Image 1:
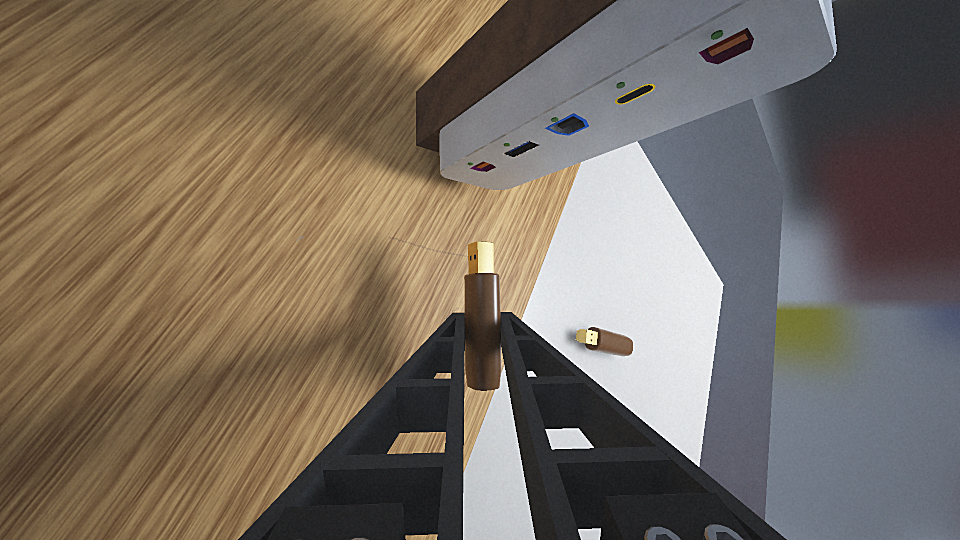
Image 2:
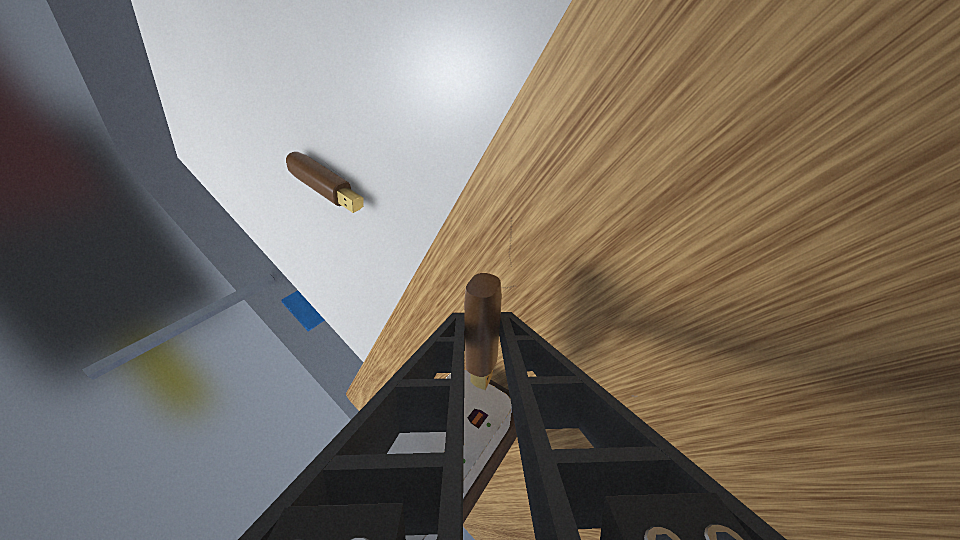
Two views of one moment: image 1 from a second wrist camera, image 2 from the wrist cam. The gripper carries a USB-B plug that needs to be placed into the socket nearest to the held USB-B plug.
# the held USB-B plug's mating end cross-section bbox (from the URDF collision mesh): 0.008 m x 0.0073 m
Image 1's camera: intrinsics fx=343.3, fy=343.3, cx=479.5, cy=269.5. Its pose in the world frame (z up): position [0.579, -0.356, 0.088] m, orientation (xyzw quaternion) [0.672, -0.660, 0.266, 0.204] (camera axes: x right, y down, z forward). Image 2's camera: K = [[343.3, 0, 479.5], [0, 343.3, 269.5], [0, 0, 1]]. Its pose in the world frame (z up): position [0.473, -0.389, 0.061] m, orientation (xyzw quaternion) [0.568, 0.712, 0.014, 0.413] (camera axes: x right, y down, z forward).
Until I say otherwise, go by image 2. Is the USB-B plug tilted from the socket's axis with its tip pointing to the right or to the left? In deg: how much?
0.0°
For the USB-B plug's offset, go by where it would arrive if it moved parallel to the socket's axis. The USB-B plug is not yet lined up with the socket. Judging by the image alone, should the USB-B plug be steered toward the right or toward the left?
Toward the left
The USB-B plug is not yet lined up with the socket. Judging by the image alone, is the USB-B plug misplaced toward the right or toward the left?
Toward the right
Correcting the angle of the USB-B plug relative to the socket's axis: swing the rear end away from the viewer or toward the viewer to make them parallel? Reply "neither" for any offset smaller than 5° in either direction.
neither
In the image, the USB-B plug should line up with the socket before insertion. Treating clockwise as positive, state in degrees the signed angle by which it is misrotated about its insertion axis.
-10.9°
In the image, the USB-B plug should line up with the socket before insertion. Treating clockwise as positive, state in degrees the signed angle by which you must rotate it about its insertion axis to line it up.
+10.9°
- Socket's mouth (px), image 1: (483, 167)
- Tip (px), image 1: (481, 243)
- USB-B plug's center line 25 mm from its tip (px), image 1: (482, 309)
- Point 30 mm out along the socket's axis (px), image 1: (484, 243)
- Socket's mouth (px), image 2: (477, 417)
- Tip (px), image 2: (481, 380)
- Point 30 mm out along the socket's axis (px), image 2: (477, 379)
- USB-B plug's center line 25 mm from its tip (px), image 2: (482, 341)
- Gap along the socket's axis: 29.8 mm
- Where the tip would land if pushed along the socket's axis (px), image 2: (480, 417)
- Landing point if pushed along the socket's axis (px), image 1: (480, 167)
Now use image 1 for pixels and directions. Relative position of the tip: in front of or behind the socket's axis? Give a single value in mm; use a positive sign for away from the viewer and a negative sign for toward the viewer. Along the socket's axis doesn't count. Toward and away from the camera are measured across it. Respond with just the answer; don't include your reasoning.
-0.1
